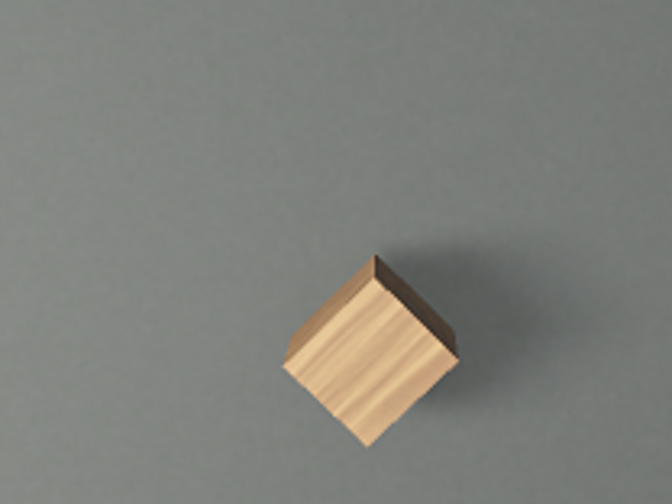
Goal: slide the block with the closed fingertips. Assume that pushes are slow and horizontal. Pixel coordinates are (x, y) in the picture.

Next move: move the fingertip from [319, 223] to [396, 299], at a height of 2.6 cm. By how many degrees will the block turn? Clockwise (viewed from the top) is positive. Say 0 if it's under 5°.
35
